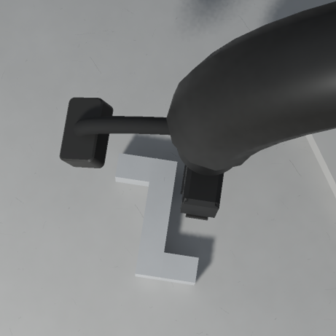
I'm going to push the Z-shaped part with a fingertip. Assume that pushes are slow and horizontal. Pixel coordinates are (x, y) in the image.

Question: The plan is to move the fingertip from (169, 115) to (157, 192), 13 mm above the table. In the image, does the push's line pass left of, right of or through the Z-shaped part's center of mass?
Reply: Through it

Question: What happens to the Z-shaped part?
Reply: It slides along with almost no turn.
